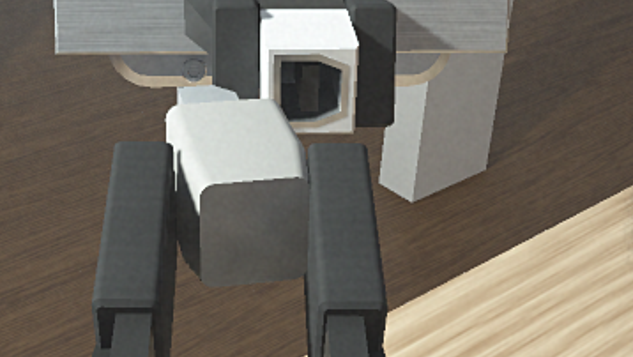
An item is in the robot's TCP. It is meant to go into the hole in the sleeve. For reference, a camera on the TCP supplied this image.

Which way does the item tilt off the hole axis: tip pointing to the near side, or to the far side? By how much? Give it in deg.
Far side, 1 degree

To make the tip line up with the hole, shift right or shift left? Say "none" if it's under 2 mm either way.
Right

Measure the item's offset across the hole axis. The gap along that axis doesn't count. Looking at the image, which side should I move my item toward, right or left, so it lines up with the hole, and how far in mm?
Right, 13.4 mm

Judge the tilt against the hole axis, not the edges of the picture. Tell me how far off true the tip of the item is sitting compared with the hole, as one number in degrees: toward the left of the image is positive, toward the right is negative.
9°

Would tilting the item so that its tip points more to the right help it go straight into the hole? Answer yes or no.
yes
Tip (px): [206, 114]
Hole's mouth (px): [310, 91]
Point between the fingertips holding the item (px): [240, 197]
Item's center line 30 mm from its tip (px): [254, 231]
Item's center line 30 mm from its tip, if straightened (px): [207, 245]
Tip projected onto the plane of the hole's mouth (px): [206, 107]
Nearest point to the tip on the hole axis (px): [312, 98]
